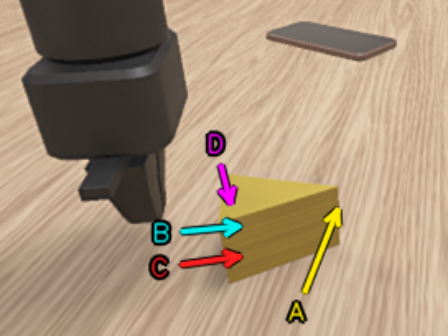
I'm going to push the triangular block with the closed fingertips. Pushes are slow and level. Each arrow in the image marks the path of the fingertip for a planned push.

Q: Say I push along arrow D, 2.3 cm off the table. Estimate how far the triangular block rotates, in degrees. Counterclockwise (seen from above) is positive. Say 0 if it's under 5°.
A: 34
